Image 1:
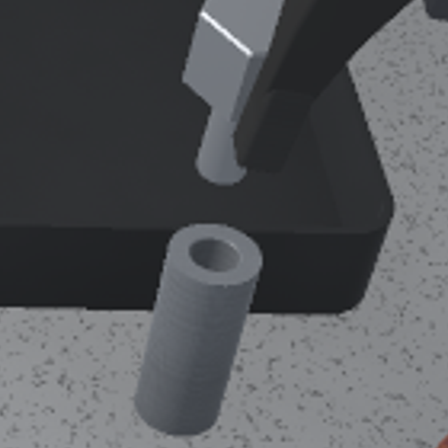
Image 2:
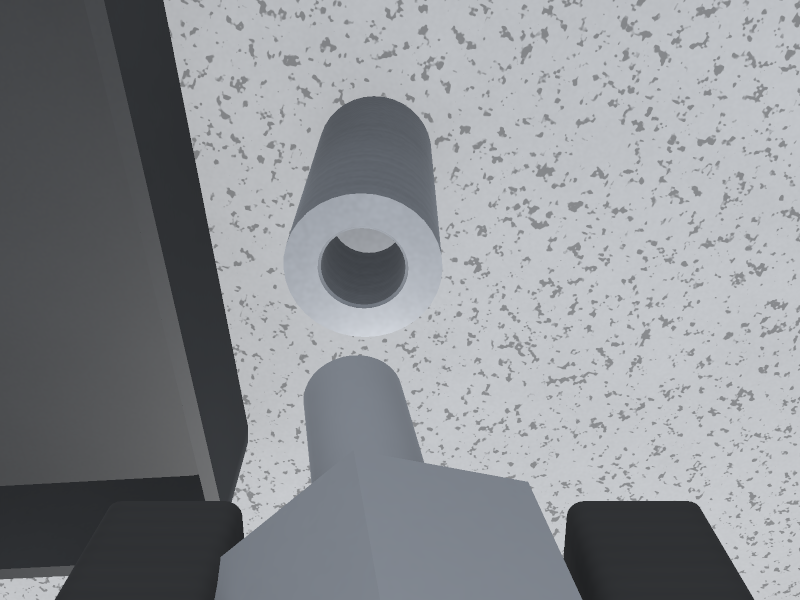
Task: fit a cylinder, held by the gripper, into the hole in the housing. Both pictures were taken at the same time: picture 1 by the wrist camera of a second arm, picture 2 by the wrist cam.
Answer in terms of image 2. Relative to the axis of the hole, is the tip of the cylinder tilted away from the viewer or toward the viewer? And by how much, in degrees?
2° away
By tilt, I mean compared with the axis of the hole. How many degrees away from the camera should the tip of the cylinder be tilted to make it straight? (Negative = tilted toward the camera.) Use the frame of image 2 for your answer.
-2°
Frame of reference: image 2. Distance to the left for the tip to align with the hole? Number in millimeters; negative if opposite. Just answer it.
0.4
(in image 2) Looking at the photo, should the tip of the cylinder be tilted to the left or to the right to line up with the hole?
To the right.
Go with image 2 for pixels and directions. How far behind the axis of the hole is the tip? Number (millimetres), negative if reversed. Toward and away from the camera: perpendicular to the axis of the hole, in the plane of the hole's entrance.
3.0
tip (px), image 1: [221, 165]
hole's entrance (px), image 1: [215, 254]
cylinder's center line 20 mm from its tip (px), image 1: [245, 91]
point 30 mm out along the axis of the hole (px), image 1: [245, 134]
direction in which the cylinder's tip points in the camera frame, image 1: [-0.02, 0.55, 0.84]
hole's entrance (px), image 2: [363, 268]
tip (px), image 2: [353, 397]
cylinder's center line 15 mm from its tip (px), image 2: [373, 502]
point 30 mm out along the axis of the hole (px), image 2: [347, 419]
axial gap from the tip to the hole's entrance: 22.3 mm
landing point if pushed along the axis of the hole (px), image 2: [363, 291]
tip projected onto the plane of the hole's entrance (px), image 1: [200, 252]
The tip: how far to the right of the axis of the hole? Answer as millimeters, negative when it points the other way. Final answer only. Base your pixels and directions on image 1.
-3.0
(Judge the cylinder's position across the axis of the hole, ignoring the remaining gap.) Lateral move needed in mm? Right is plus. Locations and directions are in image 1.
3.0 mm
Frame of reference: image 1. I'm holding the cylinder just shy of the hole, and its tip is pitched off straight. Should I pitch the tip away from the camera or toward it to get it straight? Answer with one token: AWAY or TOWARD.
TOWARD
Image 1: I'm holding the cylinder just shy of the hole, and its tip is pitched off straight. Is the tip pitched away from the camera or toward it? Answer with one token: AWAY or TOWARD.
AWAY
